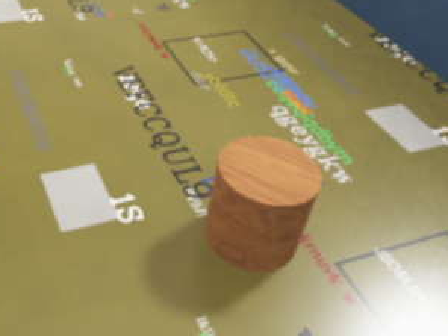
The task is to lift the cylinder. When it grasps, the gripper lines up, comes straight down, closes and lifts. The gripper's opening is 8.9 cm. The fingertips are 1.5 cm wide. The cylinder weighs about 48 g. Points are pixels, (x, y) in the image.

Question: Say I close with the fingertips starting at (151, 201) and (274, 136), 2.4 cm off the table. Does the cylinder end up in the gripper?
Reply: No.
